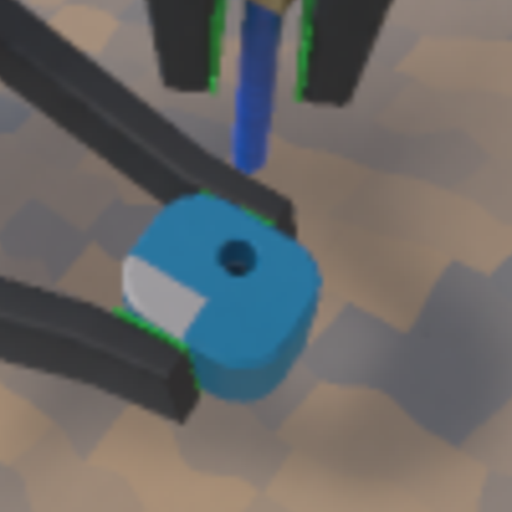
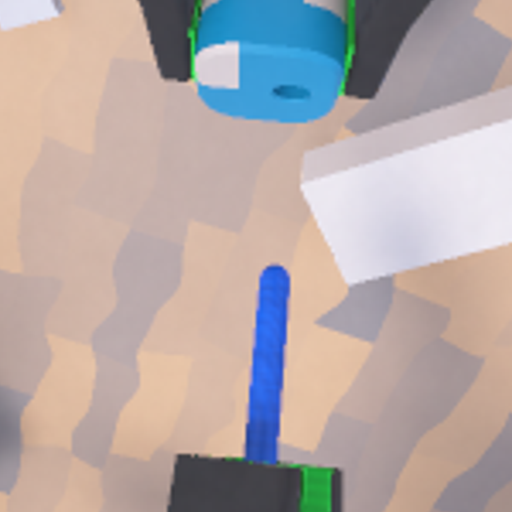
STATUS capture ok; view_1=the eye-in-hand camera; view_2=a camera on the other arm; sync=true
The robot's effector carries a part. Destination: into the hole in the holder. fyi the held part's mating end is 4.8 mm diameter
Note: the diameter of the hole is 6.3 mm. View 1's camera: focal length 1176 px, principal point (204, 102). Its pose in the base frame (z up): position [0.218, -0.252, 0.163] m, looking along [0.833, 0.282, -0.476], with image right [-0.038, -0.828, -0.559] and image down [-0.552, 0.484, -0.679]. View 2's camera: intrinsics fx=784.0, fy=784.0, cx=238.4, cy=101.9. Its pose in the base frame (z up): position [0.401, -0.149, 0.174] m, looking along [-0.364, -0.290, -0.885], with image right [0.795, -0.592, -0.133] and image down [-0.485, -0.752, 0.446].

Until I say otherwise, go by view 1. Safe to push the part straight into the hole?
Yes. It's lined up and straight, so push it straight in.
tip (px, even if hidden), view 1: (248, 164)
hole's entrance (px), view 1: (238, 256)
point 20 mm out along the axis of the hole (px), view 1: (244, 194)
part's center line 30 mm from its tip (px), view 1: (261, 33)
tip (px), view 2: (276, 265)
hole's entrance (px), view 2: (291, 94)
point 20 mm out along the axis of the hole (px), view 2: (282, 208)
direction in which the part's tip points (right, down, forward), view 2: [0.10, -0.92, 0.38]
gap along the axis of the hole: 29.1 mm
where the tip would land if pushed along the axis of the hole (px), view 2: (290, 95)
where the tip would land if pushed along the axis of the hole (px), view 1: (239, 258)
